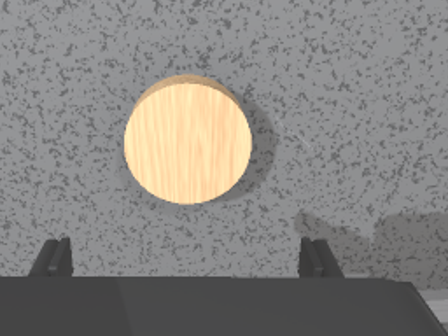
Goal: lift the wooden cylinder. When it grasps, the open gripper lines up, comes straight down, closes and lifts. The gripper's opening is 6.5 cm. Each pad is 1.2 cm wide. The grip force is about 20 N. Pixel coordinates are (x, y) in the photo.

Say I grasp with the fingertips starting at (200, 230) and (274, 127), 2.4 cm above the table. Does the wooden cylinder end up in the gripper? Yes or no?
No
